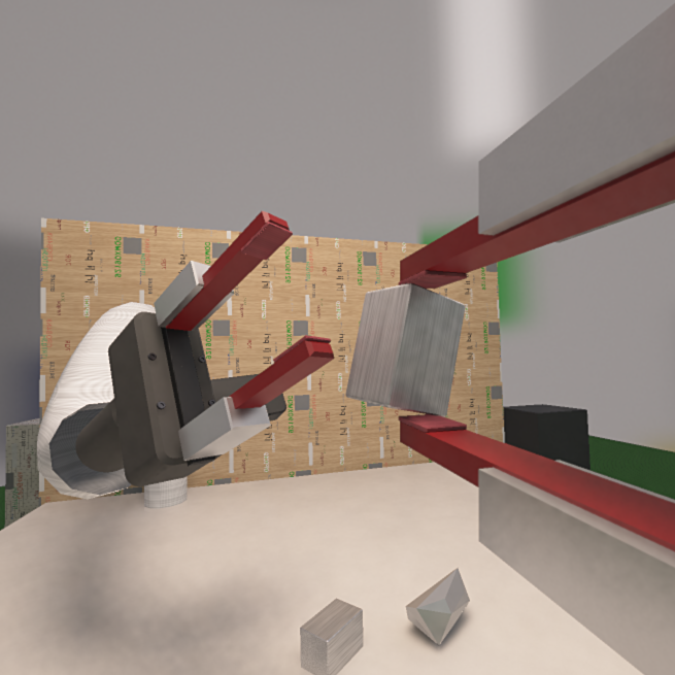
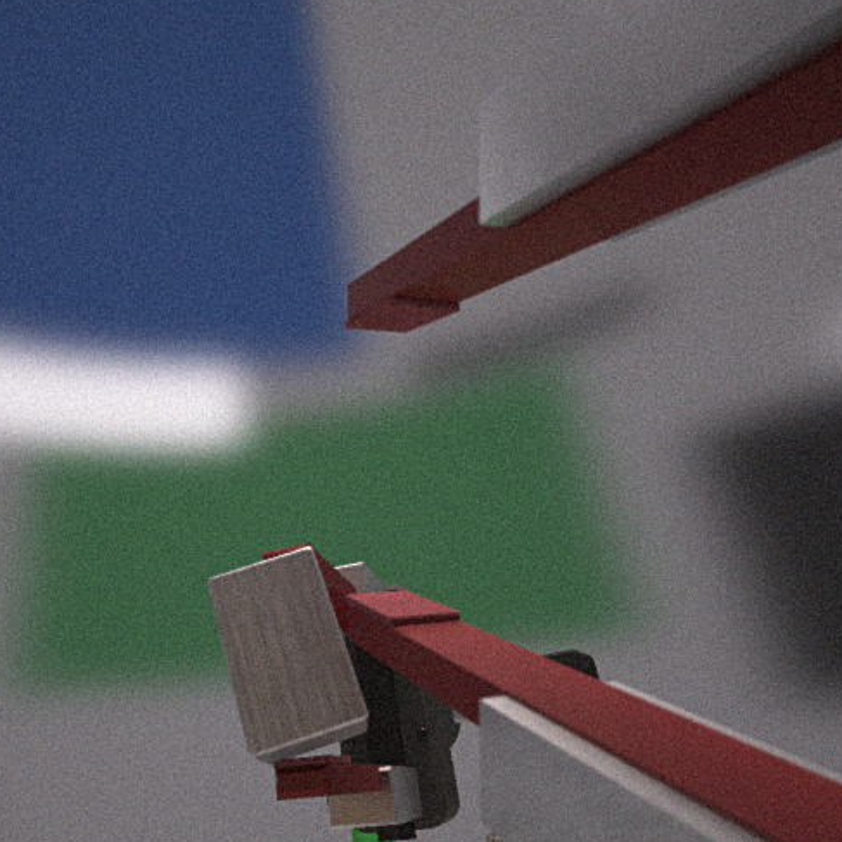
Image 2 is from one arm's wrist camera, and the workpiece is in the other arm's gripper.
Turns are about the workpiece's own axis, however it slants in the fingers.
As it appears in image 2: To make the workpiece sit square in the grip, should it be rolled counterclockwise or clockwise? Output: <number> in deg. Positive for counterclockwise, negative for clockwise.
-12
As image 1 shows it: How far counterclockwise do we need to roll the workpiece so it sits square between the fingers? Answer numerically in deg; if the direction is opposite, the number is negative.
12
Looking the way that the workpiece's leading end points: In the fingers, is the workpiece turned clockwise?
yes
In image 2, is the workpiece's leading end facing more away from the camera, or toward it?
toward
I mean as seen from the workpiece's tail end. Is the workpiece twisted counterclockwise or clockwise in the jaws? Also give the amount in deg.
12° clockwise
